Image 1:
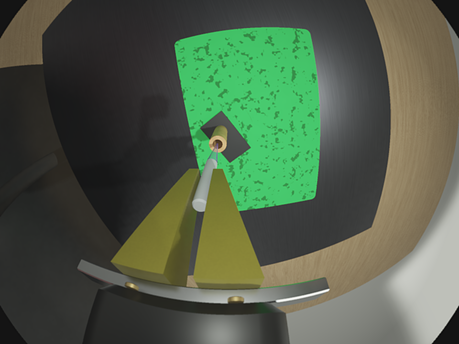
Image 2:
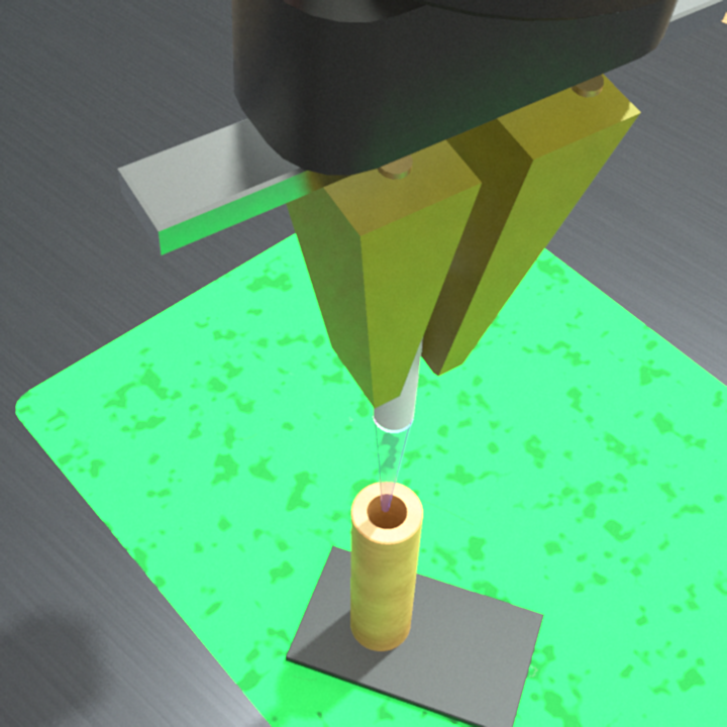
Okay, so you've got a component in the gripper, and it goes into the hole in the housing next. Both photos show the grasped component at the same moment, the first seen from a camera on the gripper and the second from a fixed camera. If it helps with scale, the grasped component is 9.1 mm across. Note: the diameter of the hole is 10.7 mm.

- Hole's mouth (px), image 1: [217, 144]
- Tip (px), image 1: [217, 144]
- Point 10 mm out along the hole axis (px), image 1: [216, 146]
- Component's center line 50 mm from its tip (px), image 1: [211, 165]
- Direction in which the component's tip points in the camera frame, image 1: [0.03, -0.48, 0.87]
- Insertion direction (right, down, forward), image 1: [0.00, -0.43, 0.90]
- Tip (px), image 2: [385, 508]
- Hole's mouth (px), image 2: [387, 511]
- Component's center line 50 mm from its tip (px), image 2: [394, 407]
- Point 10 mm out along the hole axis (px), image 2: [388, 491]
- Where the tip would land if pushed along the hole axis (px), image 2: [385, 510]
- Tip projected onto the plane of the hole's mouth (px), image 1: [217, 143]
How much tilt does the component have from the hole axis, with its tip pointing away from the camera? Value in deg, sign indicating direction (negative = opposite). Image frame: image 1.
-4
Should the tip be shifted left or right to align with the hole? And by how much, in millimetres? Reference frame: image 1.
Right, 0.4 mm
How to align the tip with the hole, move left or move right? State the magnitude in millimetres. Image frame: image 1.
Right, 0.4 mm
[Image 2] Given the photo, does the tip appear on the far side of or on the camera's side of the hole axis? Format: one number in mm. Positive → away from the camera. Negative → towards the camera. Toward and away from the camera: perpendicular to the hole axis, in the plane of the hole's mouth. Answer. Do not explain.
+0.2
